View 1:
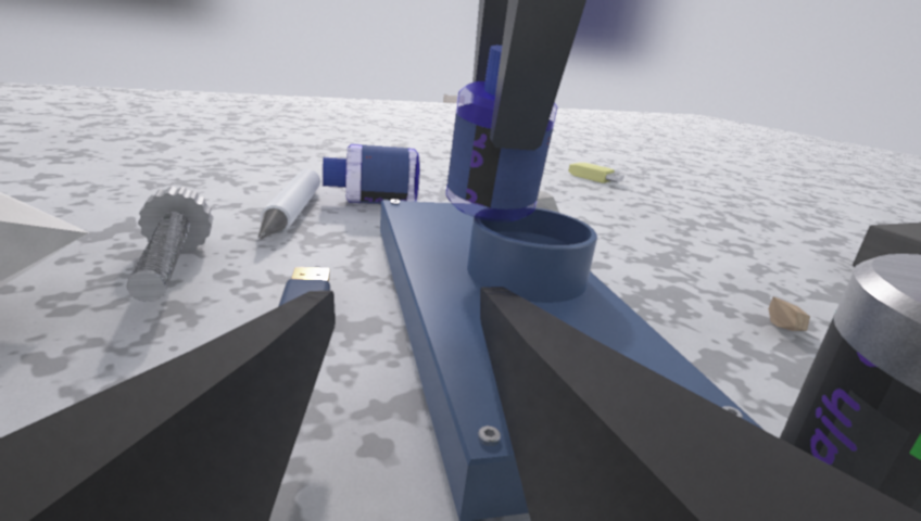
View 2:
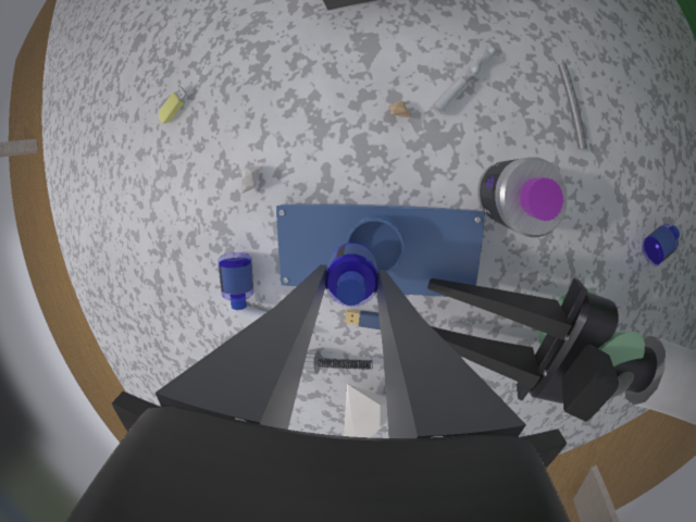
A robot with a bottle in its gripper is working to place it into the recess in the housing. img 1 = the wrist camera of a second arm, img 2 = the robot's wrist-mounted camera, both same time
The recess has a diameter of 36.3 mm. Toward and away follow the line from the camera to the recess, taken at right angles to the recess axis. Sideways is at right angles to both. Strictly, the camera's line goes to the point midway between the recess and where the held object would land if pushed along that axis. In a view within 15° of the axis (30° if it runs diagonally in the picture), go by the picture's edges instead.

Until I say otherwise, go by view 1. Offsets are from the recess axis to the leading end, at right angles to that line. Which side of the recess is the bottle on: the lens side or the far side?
the far side
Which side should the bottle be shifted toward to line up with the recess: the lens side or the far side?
the lens side
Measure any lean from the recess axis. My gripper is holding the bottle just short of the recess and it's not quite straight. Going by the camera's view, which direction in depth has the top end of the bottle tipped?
Toward the camera
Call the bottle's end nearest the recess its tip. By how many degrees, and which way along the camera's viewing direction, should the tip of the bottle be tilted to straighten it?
8° toward the camera
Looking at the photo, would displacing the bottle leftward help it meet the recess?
No
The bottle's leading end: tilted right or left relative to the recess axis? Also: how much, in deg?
Left, 2 degrees
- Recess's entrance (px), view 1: (535, 224)
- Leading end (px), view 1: (489, 203)
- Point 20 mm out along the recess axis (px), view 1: (545, 163)
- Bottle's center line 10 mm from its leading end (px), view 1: (494, 176)
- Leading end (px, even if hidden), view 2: (353, 263)
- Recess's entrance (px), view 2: (374, 247)
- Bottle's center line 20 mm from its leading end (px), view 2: (352, 273)
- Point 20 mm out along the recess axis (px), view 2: (371, 255)
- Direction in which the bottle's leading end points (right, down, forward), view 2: [0.04, -0.30, 0.95]
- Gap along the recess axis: 2.1 mm
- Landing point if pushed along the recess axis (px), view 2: (353, 262)
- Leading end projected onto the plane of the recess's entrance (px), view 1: (489, 209)
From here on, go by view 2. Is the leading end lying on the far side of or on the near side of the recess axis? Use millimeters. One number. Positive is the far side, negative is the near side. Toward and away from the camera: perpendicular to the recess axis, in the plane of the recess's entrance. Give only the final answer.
16.3
